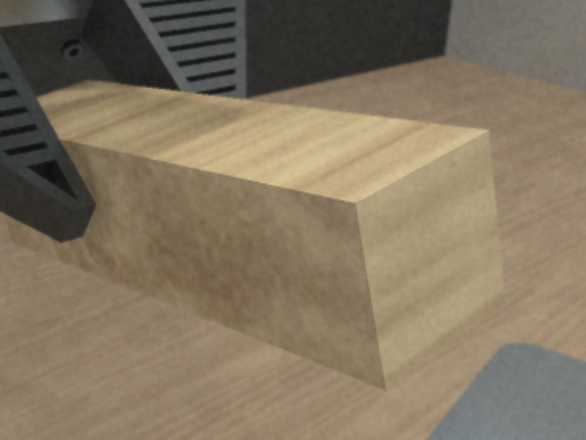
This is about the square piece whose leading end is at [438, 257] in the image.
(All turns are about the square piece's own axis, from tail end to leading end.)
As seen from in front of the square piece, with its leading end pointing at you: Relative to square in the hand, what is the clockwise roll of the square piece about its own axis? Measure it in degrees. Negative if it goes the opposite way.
-9
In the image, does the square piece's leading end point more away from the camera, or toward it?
Toward
